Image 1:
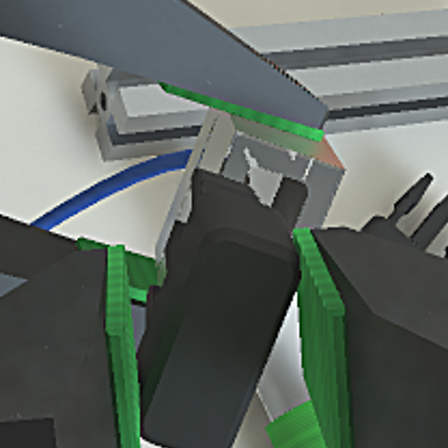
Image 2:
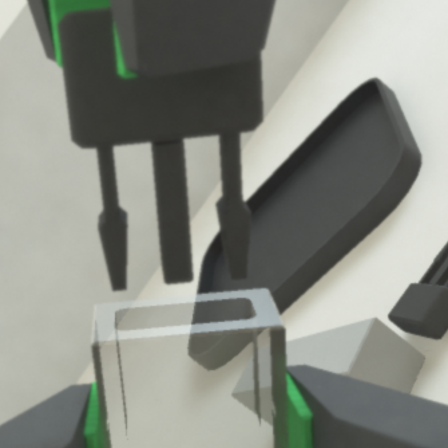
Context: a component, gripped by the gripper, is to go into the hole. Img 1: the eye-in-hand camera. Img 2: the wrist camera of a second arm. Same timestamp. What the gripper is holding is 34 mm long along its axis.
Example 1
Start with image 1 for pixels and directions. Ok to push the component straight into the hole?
Not yet. Move the component 6.3 mm to the right and 5.2 mm away from the viewer. Then push it straight in.
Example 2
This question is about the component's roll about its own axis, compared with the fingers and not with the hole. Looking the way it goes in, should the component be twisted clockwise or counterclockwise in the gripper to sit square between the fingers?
It should be twisted counterclockwise in the gripper.
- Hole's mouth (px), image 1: (251, 247)
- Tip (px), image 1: (198, 242)
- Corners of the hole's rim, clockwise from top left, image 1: (250, 163), (312, 185), (252, 328), (193, 307)
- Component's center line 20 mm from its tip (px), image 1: (208, 299)
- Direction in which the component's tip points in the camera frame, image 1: [0.04, -0.24, 0.97]
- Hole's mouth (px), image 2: (183, 313)
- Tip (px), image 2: (177, 275)
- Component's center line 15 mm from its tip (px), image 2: (168, 164)
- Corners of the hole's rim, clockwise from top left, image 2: (114, 309), (249, 296), (258, 318), (114, 331)
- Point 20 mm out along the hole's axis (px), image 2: (173, 180)
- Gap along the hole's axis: 9.1 mm
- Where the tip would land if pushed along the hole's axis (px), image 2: (182, 337)
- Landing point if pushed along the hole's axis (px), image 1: (194, 220)
